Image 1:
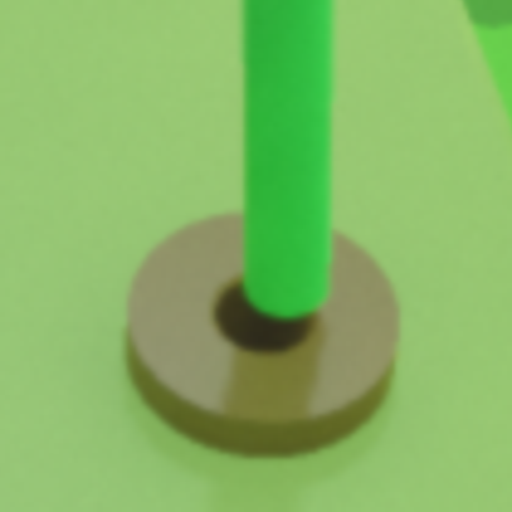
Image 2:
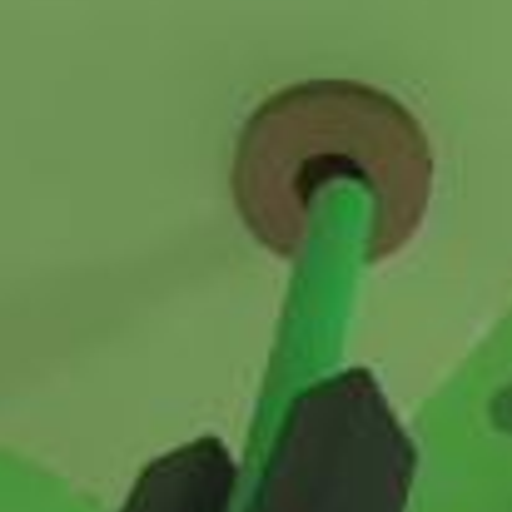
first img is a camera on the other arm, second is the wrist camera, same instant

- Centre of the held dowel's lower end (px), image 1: (287, 284)
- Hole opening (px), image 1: (264, 312)
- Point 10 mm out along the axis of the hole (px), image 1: (274, 217)
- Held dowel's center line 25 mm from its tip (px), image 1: (288, 20)
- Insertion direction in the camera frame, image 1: [-0.07, 0.74, 0.67]
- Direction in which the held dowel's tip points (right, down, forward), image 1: [0.01, 0.77, 0.64]
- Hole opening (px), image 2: (330, 185)
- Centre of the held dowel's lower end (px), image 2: (342, 205)
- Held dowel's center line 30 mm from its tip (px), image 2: (307, 349)
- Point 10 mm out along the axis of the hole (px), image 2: (321, 235)
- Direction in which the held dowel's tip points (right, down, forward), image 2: [-0.06, -0.32, 0.94]
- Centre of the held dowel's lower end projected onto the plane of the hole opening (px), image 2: (344, 192)
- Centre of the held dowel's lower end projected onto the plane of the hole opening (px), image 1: (284, 308)
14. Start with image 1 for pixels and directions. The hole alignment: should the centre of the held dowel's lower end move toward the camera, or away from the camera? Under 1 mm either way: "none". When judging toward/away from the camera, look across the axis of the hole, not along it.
none
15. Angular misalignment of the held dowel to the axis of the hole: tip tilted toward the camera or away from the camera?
Toward
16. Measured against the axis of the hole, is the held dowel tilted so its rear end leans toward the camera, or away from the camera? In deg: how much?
Away, 2.2 degrees
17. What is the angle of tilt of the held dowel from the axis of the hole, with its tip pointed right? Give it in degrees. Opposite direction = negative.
4.6
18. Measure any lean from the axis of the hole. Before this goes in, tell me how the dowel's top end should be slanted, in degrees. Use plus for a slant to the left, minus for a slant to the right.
-4.6°
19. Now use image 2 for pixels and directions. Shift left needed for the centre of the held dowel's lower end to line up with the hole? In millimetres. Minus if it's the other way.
1.4
